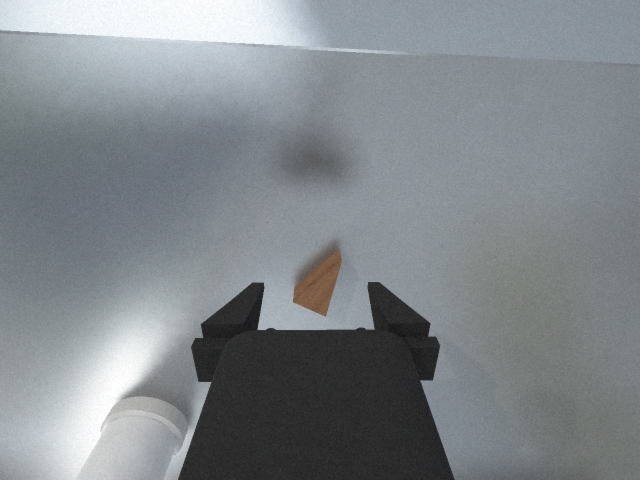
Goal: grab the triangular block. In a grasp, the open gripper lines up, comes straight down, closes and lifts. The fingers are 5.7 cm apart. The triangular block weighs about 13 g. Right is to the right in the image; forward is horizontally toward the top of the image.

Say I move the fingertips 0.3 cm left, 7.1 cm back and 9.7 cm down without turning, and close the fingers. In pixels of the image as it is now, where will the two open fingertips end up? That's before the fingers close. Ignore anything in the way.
(281, 290) and (344, 290)

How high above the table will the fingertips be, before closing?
0.8 cm

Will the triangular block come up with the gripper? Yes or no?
Yes
